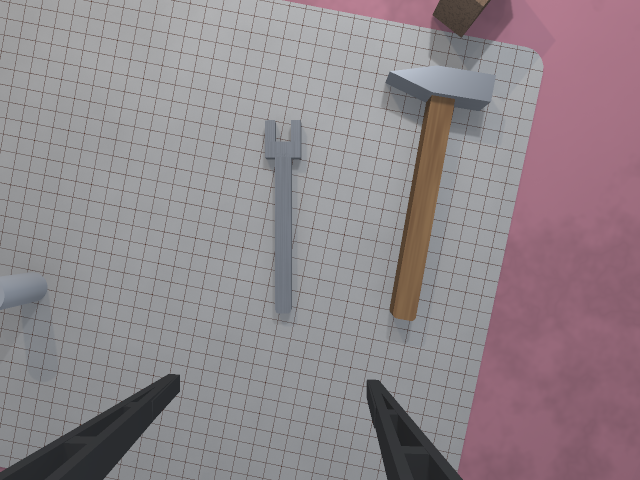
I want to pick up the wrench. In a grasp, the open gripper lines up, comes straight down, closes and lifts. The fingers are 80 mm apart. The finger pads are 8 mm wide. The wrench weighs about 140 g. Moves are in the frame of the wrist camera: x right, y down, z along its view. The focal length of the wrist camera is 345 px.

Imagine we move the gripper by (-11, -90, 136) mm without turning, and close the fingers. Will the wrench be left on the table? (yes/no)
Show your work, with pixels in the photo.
Open fingertips: (233, 205) and (330, 207)
Their height above the table: 3 mm
Way in: clear.
The fingers overlap it by 5 mm from their tips.
Width at the pads: 12 mm
Once gripped, the pads press on it head-on.
Weight: about 140 g
Center of mass: (283, 208), 2 mm horizontally from the middle of where it's gripped
The pads can hold that.
Answer: no

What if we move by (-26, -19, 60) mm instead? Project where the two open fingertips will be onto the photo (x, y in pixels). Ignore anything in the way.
(176, 310) and (309, 313)

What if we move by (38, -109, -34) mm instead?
(252, 96) and (494, 99)
